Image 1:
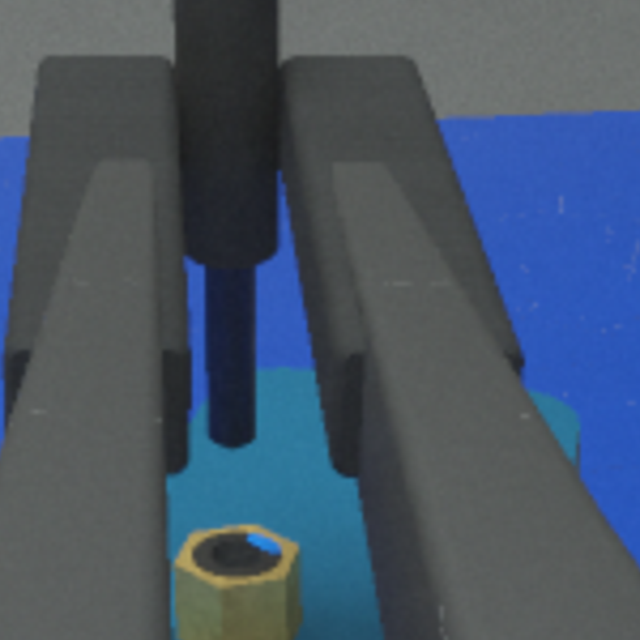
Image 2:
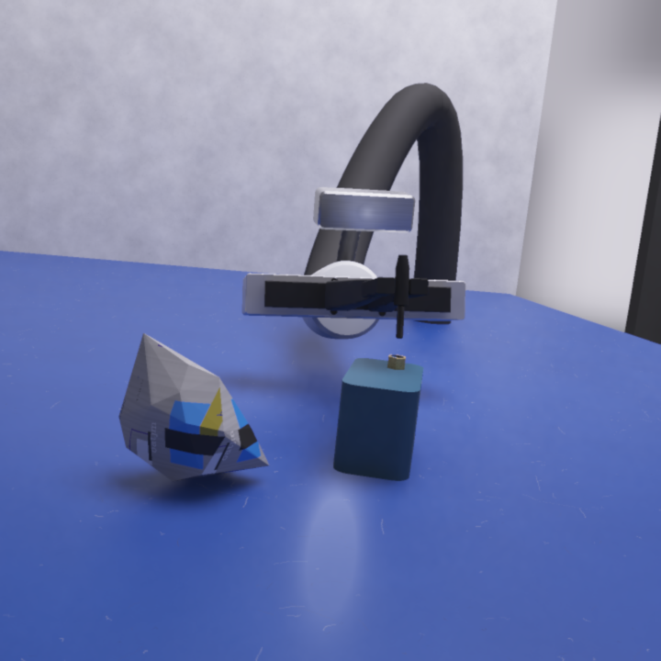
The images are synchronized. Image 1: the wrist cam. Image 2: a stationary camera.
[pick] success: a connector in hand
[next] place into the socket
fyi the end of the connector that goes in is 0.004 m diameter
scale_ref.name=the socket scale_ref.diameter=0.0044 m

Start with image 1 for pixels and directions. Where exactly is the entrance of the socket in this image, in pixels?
[236, 554]
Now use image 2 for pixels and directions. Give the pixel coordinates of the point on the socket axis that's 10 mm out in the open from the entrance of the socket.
[399, 338]
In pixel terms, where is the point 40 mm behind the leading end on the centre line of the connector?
[402, 265]
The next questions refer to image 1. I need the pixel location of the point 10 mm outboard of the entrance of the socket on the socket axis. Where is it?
[232, 437]
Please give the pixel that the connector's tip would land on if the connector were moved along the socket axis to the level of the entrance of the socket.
[236, 554]
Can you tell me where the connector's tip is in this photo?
[231, 438]
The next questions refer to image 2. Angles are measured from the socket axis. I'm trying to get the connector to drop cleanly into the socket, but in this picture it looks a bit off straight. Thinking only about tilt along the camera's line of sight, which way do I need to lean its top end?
Toward the camera
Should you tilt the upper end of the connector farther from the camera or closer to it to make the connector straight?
closer
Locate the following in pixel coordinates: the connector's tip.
[399, 338]
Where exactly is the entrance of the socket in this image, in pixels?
[397, 356]
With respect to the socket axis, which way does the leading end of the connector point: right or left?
right
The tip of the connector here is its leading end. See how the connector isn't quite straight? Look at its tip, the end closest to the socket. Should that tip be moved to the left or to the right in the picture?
Left
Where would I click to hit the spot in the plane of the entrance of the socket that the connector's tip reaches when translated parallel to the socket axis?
[397, 356]
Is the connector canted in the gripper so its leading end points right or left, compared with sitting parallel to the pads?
left
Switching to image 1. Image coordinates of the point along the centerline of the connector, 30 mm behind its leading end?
[227, 102]
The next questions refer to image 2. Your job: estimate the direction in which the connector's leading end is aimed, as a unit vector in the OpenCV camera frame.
[-0.05, 1.00, -0.04]
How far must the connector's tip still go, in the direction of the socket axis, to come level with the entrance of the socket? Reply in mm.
10 mm
